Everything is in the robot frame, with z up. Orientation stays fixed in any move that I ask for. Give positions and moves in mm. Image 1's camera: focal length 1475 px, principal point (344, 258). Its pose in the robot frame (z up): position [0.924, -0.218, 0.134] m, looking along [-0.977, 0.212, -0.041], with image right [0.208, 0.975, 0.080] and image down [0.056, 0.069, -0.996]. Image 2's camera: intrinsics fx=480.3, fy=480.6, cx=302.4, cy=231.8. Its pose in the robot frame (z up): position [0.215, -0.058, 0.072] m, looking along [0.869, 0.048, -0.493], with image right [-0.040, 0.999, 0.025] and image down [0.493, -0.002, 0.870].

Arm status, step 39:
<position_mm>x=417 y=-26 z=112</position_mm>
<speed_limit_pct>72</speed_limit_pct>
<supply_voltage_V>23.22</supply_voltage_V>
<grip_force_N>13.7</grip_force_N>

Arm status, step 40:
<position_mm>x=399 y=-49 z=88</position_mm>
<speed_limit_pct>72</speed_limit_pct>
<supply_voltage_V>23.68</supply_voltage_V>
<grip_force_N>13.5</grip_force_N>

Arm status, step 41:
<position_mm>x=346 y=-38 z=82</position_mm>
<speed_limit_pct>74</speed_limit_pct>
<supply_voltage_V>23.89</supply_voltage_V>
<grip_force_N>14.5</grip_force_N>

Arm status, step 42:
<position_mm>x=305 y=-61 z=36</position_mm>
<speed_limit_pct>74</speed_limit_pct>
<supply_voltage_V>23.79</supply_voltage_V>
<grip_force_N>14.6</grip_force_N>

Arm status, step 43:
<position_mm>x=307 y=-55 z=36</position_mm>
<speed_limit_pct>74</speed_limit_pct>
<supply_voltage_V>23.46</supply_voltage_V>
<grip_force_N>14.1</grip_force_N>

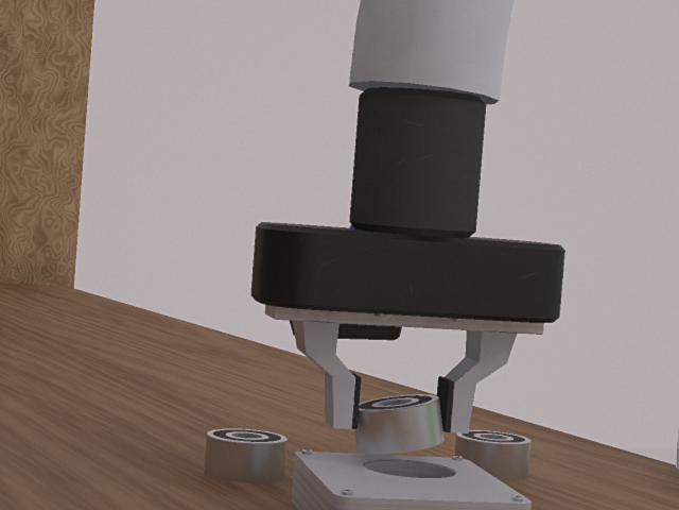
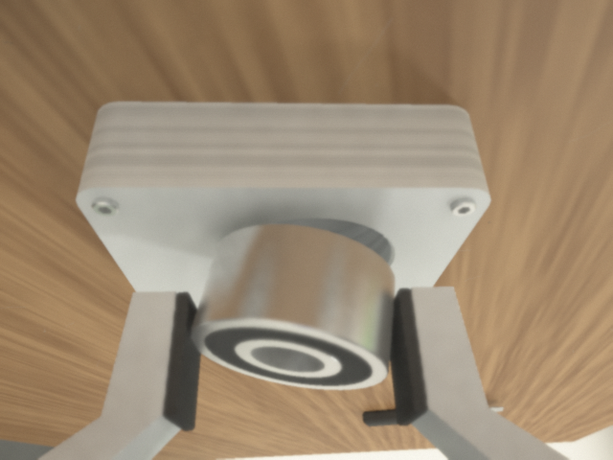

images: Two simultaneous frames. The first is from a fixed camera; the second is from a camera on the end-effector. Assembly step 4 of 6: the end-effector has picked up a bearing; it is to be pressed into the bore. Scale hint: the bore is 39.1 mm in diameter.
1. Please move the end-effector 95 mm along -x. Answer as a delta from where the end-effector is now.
x=-95 y=0 z=0
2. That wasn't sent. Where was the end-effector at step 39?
x=417 y=-26 z=112
